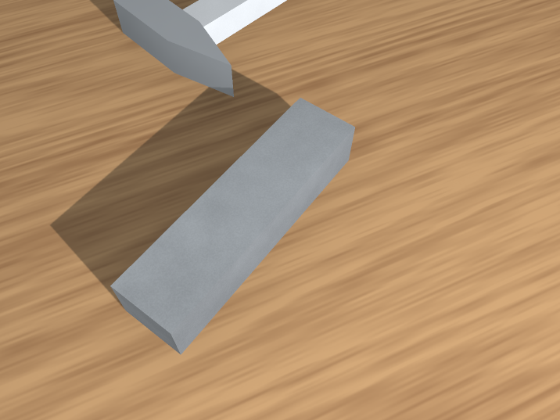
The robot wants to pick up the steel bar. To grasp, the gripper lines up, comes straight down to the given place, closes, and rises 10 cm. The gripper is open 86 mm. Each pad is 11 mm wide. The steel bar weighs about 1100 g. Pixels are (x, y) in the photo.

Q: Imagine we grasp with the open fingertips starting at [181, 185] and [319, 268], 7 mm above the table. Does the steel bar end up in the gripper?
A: Yes
